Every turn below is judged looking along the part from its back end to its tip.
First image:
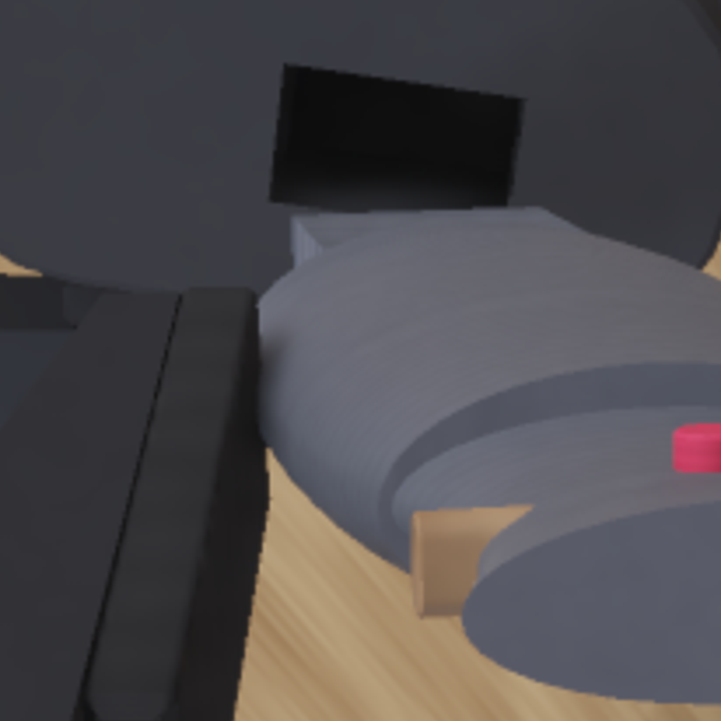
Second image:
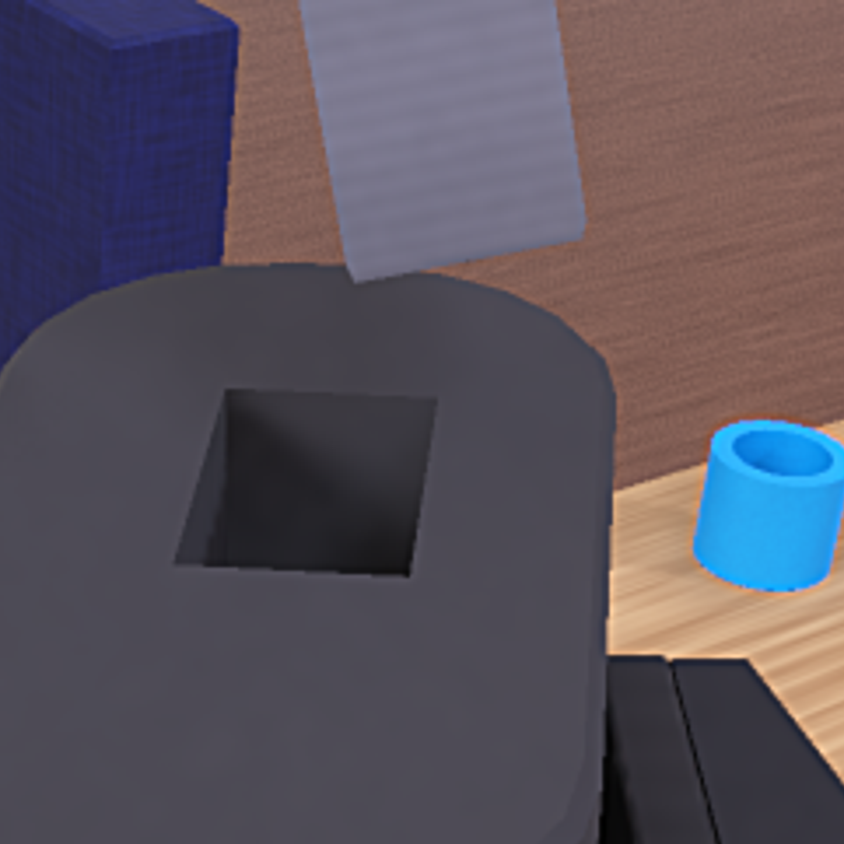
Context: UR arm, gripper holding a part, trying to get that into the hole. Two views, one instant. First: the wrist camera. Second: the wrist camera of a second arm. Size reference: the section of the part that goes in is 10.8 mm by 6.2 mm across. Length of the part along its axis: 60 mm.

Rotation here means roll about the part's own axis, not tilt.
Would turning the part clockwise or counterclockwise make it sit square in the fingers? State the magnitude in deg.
Clockwise, 1°
